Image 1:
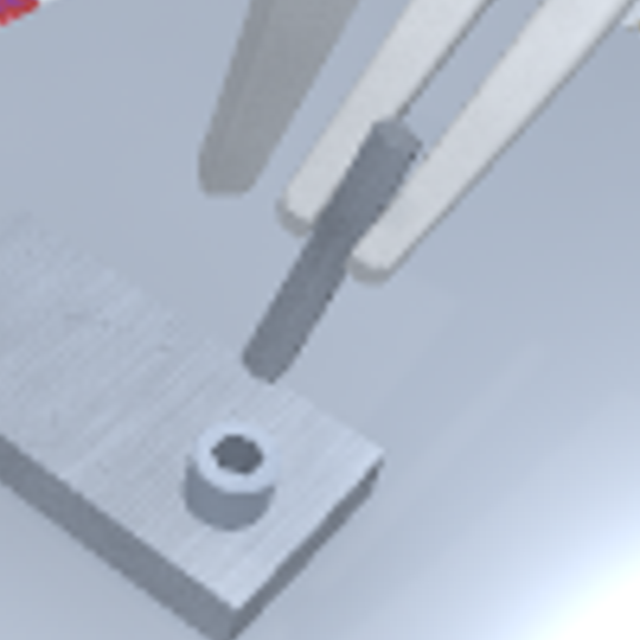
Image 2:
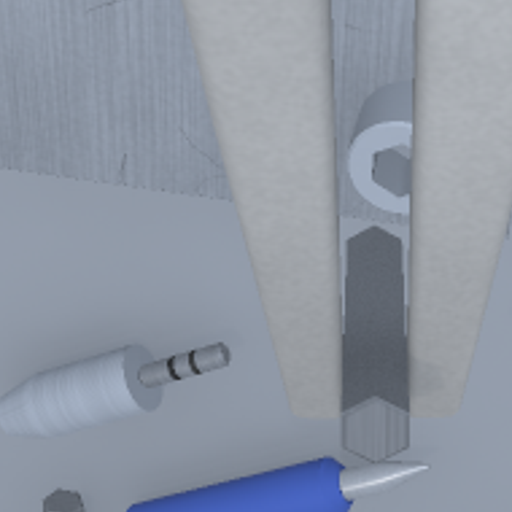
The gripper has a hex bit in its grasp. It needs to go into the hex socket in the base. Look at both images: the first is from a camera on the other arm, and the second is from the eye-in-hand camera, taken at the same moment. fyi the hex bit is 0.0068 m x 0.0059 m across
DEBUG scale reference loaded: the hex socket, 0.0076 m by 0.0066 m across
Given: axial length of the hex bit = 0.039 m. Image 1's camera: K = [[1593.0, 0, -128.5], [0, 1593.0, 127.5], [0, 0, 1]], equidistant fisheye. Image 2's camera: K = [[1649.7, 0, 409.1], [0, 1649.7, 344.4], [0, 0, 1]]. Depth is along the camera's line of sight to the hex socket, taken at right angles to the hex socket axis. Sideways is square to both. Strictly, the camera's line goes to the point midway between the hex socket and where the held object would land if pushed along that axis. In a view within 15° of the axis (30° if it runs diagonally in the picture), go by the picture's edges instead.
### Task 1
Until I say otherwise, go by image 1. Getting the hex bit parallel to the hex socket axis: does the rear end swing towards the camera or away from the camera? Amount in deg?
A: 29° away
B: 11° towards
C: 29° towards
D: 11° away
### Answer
B

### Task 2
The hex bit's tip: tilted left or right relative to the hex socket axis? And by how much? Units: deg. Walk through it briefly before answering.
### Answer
Tip at (261, 367)
30 mm back along its center line: (364, 192)
If it were straight, that would be at (305, 200)
The difference has a component of 56.5 px right
At about 8.3 px/mm, that's 56.5 / 8.3 = 6.8 mm
Its rear end leans asin(6.8 / 30) = 13° that way, so its tip points left
Final answer: 13° left

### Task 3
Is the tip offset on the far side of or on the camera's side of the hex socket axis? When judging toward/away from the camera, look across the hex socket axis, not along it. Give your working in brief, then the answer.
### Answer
Image 1: tip at (261, 367), hex socket at (237, 454)
Image 2: tip at (374, 252), hex socket at (400, 171)
Let g be the gap along the axis, d the offset away from image 1's camera, and s the offset to the right in image 1
s ≈ 0.0 mm
In image 1 it looks 11.8 mm out along the axis: 0.63 g + 0.78 d = 11.8
In image 2 it looks 9.1 mm out along the axis: 0.58 g - 0.69 d - 0.43 s = 9.1
Solving: g = 17.2 mm, d = 1.3 mm
Final answer: far side
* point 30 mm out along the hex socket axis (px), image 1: (277, 307)
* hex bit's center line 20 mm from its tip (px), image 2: (374, 334)
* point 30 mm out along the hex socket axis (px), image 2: (360, 338)
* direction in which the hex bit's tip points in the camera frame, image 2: [-0.02, -0.44, 0.90]
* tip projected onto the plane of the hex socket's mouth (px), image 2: (396, 162)
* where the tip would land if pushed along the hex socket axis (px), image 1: (239, 447)
